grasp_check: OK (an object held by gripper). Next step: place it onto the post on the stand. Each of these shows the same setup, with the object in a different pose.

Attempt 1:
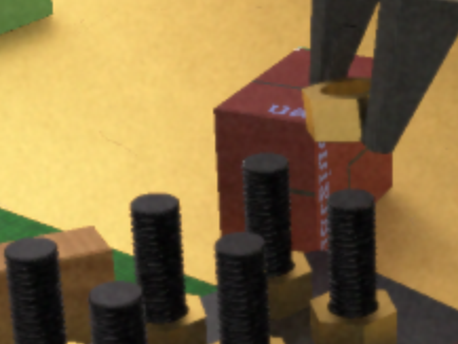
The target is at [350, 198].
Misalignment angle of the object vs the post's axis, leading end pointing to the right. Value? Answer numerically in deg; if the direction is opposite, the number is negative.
+6
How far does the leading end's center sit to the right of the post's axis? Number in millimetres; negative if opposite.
+0.6
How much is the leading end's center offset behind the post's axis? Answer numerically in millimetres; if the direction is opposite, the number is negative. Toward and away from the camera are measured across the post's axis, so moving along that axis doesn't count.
-3.5
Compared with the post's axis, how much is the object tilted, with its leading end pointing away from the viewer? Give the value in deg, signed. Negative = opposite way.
-7
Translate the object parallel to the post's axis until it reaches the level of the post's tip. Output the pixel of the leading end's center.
[353, 204]
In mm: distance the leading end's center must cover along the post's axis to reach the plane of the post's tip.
19.1 mm

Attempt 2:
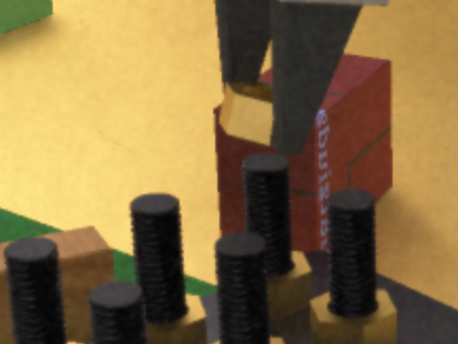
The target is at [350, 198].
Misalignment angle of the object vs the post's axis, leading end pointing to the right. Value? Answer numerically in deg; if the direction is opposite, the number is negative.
-13
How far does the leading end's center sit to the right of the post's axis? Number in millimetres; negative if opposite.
-20.7
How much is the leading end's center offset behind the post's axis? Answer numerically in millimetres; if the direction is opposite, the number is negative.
+12.5
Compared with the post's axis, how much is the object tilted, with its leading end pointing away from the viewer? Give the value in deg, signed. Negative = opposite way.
-9
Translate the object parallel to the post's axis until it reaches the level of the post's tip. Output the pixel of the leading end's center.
[263, 179]
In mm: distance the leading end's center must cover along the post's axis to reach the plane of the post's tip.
12.0 mm

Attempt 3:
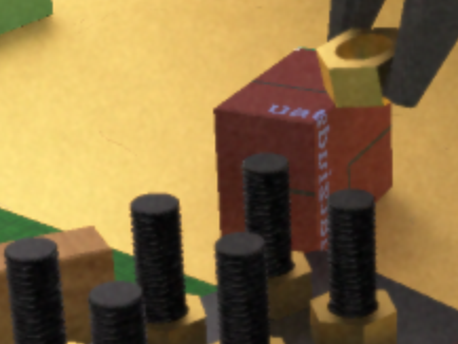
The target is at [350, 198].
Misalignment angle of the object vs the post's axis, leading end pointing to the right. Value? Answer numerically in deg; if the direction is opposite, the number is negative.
+10
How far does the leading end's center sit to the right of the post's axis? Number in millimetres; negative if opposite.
+5.2
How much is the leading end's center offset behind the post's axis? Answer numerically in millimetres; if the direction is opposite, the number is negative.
-9.1
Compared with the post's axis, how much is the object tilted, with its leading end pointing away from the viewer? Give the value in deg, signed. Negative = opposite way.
+6
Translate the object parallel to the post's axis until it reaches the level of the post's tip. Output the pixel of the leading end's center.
[373, 213]
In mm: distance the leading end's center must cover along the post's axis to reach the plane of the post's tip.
32.0 mm

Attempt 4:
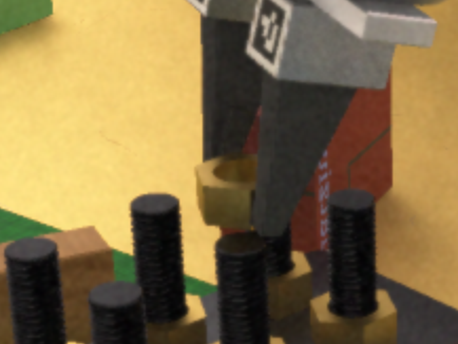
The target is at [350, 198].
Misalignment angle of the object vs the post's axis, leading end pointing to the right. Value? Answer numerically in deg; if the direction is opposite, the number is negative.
-1
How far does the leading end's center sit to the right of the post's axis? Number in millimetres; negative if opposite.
-25.5
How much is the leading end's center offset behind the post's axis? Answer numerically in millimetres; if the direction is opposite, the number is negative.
-8.4
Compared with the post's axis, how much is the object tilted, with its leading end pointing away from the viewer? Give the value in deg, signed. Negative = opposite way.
+1
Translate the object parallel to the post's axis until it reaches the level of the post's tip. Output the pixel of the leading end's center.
[242, 216]
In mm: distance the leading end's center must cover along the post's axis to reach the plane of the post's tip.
1.5 mm
